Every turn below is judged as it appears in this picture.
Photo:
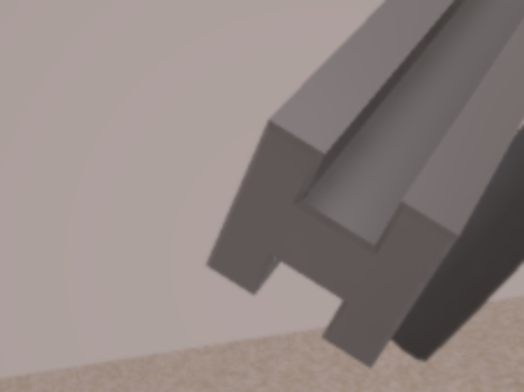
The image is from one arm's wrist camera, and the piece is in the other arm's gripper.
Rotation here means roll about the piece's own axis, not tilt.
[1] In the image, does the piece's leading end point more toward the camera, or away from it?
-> Toward
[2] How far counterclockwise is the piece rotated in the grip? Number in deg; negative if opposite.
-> -14
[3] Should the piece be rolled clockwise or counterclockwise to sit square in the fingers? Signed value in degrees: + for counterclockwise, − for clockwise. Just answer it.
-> 14
